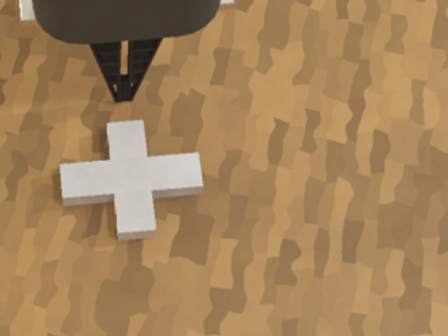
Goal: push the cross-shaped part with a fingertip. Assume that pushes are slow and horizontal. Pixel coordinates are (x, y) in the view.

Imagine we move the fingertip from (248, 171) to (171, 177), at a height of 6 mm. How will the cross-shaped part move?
It slides along with almost no turn.
